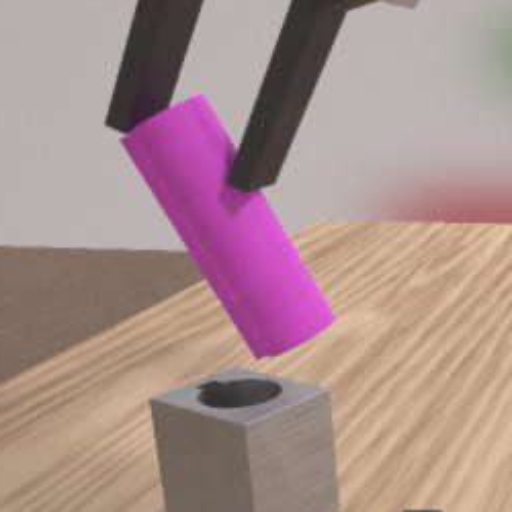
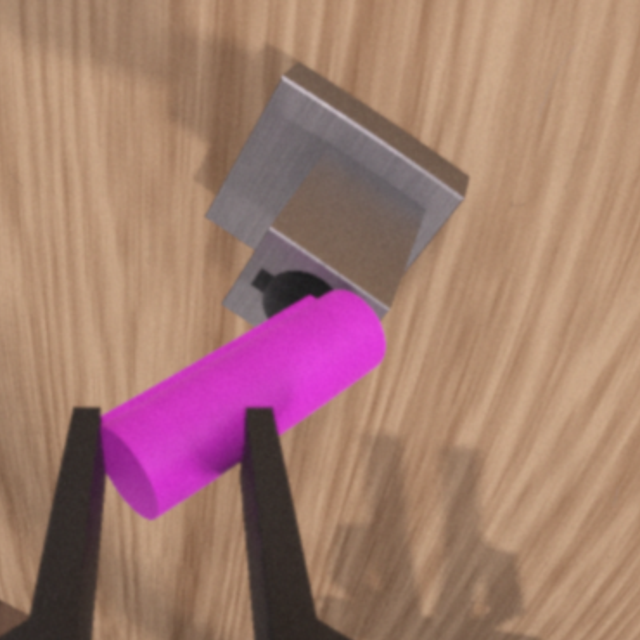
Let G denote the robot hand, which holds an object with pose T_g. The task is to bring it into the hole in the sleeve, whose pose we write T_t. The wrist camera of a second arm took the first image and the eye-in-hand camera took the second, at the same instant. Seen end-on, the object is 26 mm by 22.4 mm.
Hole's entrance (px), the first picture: [240, 393]
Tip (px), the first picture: [302, 337]
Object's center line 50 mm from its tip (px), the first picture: [208, 182]
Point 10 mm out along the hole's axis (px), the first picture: [236, 360]
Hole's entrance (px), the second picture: [301, 307]
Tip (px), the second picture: [351, 330]
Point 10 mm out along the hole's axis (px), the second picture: [290, 326]
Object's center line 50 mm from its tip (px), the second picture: [201, 427]
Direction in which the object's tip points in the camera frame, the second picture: [0.78, -0.40, 0.48]
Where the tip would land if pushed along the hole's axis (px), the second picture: [364, 299]
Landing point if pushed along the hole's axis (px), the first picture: [306, 386]
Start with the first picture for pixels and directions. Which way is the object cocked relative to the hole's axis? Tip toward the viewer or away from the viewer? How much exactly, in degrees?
Toward, 8 deg
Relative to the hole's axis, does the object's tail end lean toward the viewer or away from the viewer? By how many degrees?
Away, 8 deg
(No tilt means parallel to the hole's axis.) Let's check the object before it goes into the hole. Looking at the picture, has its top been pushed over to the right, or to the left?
Left
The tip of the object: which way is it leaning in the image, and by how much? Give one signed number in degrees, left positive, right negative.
-25°
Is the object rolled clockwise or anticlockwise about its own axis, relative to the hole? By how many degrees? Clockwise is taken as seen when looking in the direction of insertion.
Anticlockwise, 25 deg
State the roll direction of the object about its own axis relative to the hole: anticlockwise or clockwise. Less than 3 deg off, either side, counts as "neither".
Anticlockwise
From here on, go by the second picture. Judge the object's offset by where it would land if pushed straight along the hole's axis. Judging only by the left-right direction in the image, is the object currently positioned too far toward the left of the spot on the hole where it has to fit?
No
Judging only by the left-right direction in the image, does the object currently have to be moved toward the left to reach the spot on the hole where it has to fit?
Yes
